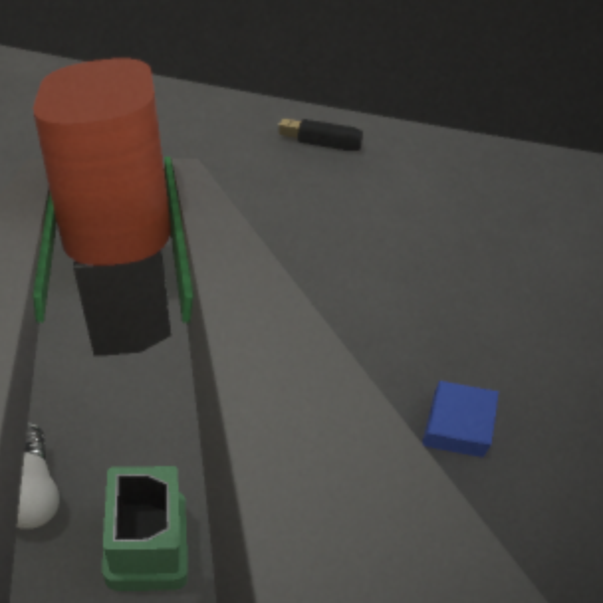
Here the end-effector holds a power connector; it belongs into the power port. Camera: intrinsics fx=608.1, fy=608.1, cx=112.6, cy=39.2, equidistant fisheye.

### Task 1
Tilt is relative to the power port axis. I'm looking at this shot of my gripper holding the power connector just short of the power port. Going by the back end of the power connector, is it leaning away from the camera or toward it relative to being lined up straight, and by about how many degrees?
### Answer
Away from the camera, 2°
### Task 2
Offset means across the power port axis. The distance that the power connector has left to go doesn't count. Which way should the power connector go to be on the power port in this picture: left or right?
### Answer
left
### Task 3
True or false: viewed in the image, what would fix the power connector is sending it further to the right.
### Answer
False
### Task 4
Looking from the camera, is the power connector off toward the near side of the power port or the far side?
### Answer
Near side
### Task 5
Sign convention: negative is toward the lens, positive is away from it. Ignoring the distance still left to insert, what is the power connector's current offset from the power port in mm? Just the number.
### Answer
-4
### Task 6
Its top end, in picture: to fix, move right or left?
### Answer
right
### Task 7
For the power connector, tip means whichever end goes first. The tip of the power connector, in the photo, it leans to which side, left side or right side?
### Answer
right
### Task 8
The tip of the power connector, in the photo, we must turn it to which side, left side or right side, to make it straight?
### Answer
left
